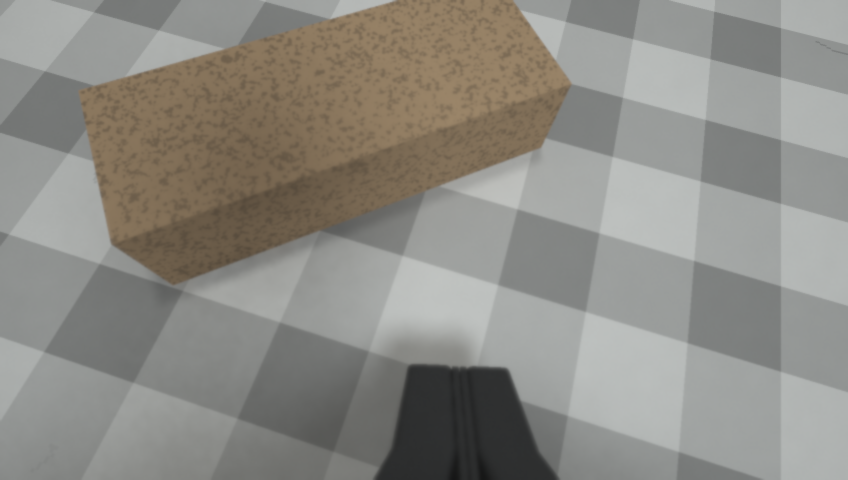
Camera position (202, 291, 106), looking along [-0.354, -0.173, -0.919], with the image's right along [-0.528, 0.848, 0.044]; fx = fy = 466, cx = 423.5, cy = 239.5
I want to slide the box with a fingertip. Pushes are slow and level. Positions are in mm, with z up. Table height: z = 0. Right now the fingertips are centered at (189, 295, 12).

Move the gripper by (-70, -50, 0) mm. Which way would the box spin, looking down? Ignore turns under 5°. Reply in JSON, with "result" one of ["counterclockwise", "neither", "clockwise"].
{"result": "counterclockwise"}
